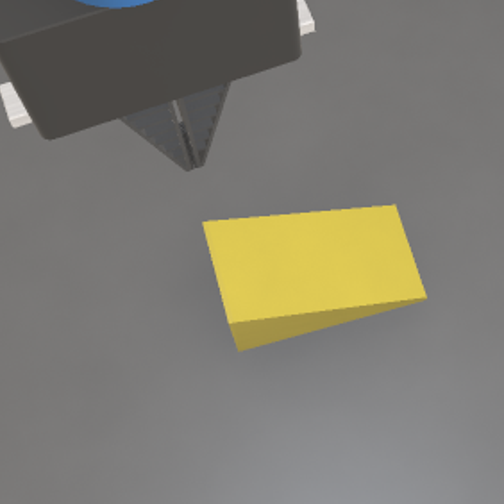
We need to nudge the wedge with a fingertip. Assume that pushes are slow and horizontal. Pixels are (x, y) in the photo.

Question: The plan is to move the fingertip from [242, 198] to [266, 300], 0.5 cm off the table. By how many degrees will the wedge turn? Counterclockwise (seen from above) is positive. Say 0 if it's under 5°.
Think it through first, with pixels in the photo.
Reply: In the photo, it goes mostly down.
The center of mass is at [291, 274]. Projected to the push's height, it's at [292, 279].
The push's line passes left of the center of mass.
Pushing down, left of the center of mass, turns it counterclockwise.
Answer: 28
